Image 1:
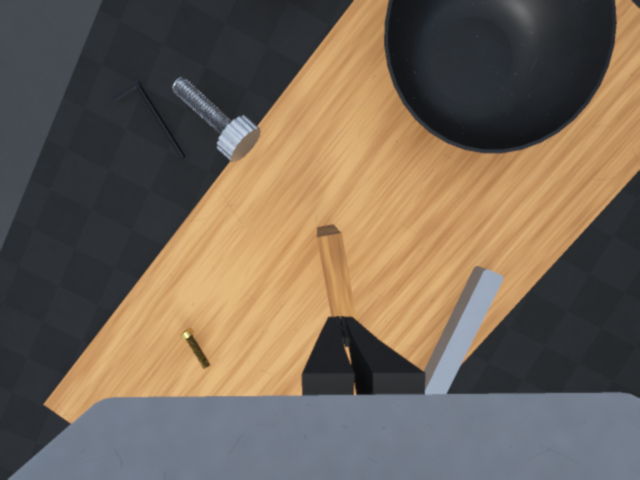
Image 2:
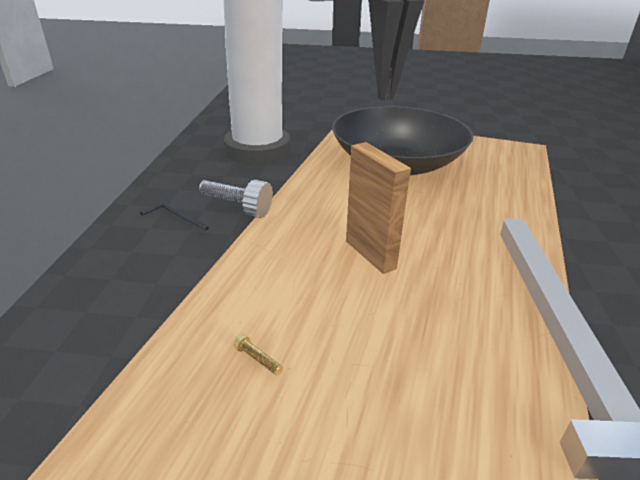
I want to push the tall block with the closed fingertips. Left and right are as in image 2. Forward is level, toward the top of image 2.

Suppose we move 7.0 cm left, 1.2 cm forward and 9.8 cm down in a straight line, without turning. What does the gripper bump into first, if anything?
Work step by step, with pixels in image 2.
Path of the gripper's tip: (385, 99) to (296, 201)
Height above the table: 15.1 cm to 5.4 cm
Nothing is in the way.
Answer: Nothing
